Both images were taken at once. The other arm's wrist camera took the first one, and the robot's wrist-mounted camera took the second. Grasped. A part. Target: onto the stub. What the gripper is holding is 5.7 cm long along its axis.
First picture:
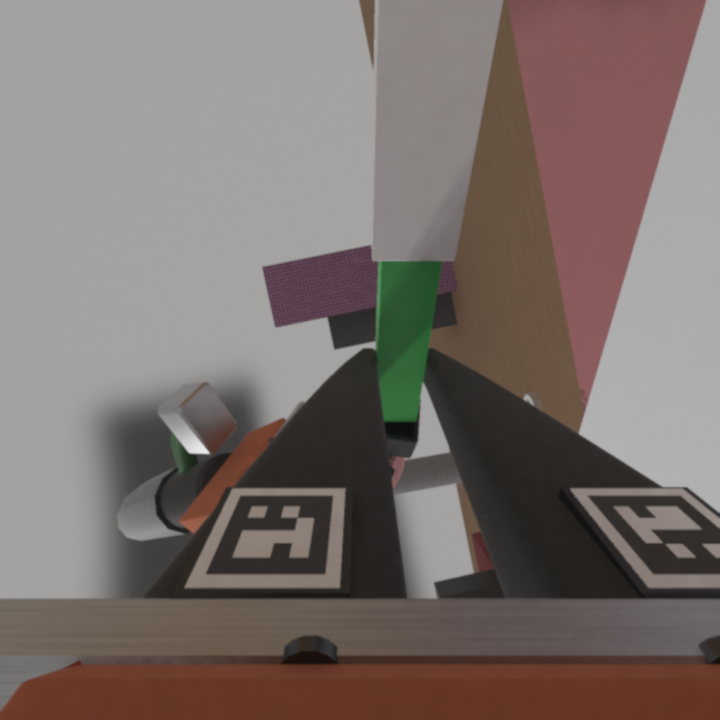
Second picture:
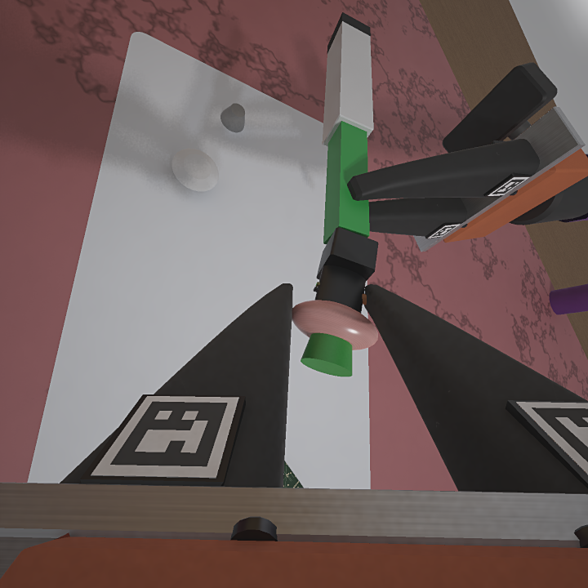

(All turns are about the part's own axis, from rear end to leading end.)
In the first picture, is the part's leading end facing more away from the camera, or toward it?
Toward
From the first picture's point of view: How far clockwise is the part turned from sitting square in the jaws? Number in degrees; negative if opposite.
-15
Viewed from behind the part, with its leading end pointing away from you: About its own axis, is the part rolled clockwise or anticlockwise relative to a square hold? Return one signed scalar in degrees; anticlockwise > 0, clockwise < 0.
-15
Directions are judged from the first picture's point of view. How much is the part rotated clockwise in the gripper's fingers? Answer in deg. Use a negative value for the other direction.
-15
